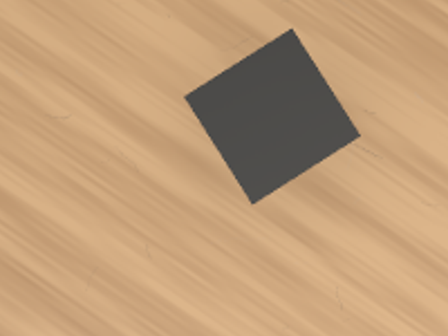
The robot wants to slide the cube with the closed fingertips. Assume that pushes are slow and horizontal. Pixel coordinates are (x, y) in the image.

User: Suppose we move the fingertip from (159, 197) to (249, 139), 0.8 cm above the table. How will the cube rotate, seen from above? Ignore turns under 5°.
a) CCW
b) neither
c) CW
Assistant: b

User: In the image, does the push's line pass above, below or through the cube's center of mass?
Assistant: Through it

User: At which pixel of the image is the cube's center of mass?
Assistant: (274, 119)

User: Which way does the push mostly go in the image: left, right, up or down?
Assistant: right
